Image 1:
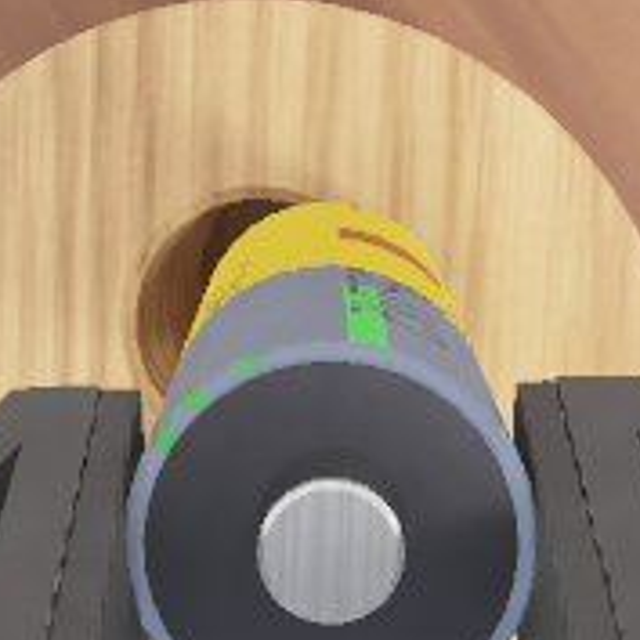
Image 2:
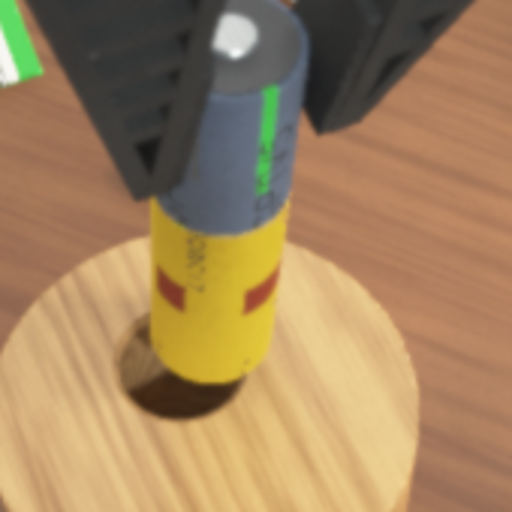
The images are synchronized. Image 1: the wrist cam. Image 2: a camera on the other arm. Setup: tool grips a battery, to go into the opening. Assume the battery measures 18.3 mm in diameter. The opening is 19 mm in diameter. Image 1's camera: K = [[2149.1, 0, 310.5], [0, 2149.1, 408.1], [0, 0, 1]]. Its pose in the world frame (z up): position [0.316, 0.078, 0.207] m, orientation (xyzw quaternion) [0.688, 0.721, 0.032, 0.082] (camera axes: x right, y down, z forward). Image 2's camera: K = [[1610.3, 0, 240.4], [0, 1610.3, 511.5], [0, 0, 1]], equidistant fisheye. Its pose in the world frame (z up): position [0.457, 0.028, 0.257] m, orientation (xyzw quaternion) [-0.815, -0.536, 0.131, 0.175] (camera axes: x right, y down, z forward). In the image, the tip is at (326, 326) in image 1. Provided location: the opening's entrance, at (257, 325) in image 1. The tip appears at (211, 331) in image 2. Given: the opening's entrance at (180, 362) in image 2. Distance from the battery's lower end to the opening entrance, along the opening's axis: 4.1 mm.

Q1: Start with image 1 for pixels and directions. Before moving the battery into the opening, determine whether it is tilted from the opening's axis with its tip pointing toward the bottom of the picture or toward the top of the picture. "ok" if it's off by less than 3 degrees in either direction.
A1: ok
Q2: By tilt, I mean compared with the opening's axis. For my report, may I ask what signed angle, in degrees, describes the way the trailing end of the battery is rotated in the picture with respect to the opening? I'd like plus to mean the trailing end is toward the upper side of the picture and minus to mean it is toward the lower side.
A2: -2°
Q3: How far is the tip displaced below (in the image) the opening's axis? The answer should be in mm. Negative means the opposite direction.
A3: -1
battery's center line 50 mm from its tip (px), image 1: (329, 473)
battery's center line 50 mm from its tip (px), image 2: (225, 121)
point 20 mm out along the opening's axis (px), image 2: (172, 290)
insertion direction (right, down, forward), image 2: [0.02, 0.43, 0.90]
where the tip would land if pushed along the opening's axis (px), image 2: (212, 345)
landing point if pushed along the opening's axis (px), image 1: (330, 319)
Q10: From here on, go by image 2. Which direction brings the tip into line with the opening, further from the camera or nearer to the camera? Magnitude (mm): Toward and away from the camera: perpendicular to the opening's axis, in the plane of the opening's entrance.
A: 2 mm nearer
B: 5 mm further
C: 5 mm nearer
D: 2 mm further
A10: A
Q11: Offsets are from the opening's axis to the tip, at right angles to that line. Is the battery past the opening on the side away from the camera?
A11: Yes
